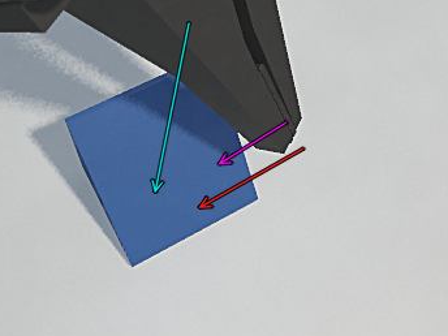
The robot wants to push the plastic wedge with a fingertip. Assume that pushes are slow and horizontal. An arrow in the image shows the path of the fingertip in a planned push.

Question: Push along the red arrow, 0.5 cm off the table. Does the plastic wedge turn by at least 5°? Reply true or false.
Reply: true
